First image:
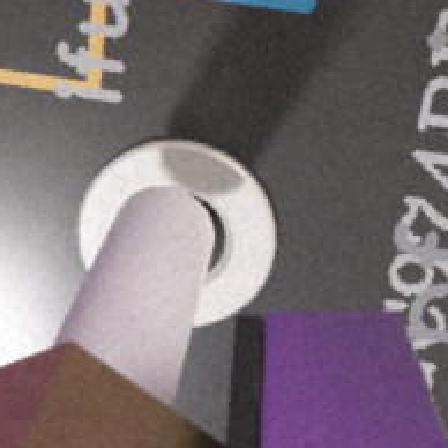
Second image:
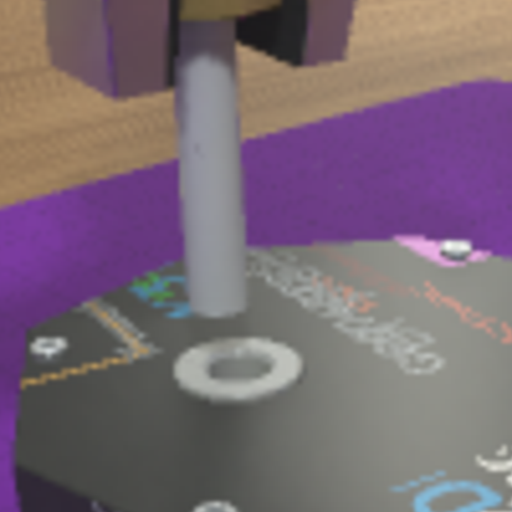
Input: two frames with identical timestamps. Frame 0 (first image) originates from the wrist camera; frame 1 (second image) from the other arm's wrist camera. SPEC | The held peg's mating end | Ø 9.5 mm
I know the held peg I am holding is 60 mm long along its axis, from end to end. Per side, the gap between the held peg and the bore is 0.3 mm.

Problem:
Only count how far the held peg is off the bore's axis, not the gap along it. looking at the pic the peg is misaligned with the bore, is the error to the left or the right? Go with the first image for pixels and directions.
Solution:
to the left
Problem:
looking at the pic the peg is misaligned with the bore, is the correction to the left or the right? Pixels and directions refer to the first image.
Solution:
to the right
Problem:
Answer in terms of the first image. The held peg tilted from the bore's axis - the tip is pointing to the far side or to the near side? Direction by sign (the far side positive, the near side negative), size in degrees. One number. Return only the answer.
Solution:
1
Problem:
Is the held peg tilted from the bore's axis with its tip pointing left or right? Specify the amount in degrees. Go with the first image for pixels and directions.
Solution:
Right, 1°
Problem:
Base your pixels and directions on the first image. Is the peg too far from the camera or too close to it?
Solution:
Too close to the camera, by 4.1 mm.
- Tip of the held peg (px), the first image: (163, 234)
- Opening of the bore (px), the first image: (175, 240)
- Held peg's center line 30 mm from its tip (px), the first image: (108, 385)
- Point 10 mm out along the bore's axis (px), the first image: (164, 281)
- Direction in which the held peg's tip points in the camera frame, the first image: [0.04, -0.44, 0.90]
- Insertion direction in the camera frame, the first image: [0.02, -0.46, 0.89]
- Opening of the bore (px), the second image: (238, 364)
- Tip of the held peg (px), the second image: (219, 304)
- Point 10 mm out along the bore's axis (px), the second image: (235, 305)
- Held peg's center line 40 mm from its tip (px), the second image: (204, 48)
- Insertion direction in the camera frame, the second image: [-0.05, 0.95, 0.32]
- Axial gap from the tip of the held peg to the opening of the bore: 8.8 mm
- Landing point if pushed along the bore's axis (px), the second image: (221, 355)
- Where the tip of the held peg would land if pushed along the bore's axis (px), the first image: (173, 201)
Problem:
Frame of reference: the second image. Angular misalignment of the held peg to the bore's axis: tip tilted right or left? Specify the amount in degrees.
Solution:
Right, 2°
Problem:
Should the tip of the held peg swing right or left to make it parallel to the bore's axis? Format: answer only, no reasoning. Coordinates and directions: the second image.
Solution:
Left
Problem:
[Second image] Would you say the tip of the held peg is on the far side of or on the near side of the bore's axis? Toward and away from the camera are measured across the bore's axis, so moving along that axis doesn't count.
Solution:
Far side
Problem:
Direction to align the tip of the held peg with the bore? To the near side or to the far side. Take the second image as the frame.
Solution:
Near side
